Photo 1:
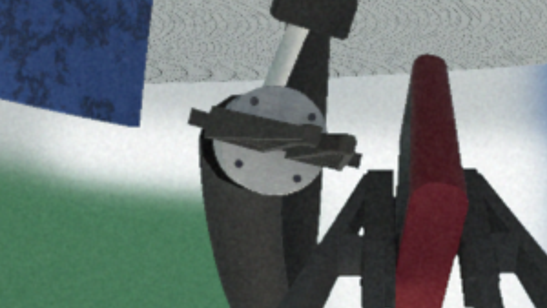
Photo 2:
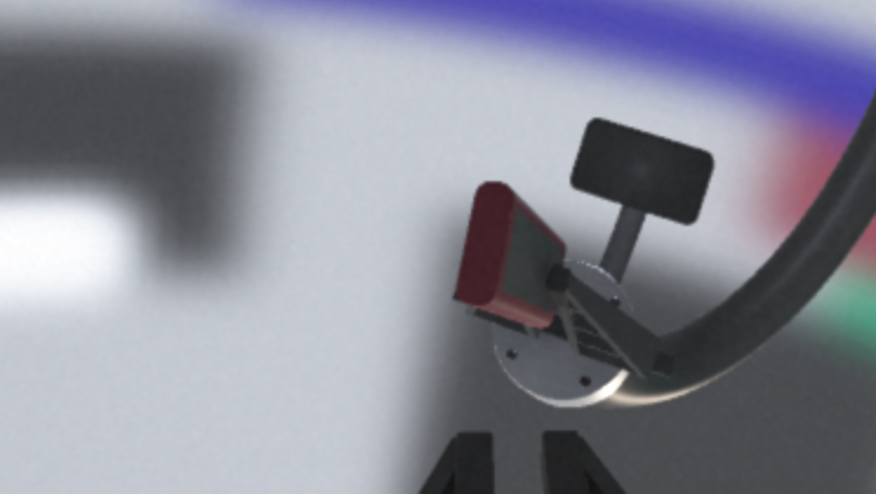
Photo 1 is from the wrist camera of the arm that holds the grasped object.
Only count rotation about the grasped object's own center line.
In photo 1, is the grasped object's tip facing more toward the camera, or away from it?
away
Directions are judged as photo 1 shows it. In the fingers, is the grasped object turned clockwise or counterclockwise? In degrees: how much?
clockwise, 9°
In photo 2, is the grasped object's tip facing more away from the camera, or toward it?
toward
